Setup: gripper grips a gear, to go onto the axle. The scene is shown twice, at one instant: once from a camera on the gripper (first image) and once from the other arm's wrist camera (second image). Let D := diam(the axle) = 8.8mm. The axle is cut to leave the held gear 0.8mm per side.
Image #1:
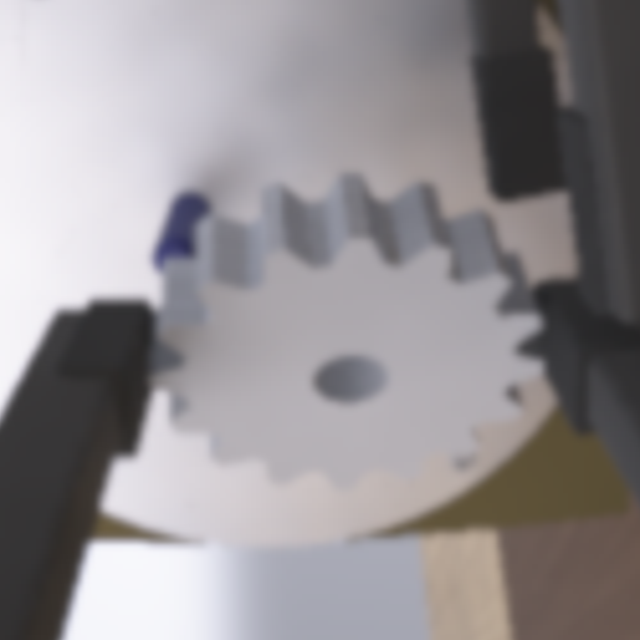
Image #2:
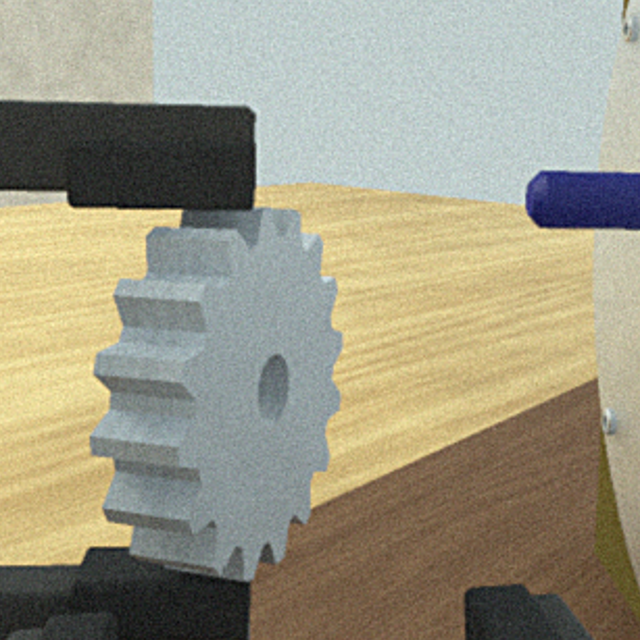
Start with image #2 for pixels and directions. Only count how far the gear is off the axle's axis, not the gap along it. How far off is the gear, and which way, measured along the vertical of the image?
28.4 mm toward the bottom
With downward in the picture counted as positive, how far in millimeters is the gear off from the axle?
+28.4 mm
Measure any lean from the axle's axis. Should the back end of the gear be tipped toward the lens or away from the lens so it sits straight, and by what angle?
Toward the lens, 25°
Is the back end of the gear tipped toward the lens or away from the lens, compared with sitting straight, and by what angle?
Away from the lens, 25°
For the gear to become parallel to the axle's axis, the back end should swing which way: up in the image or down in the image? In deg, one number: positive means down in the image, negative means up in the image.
+3
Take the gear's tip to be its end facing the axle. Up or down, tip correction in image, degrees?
Up 3°
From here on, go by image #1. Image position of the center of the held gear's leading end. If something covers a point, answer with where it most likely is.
(342, 313)
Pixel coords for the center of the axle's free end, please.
(174, 262)
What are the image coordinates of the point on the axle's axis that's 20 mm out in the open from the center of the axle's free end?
(162, 301)
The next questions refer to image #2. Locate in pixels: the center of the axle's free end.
(529, 199)
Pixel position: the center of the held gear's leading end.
(273, 389)
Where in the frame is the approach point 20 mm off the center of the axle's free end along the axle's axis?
(396, 197)
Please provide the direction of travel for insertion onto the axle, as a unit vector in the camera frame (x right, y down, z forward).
[1.00, 0.01, 0.09]
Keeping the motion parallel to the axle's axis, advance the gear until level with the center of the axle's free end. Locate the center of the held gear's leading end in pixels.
(527, 389)
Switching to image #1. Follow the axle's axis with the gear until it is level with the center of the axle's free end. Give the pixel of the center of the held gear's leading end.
(333, 236)
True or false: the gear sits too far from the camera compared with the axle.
False
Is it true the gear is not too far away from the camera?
Yes
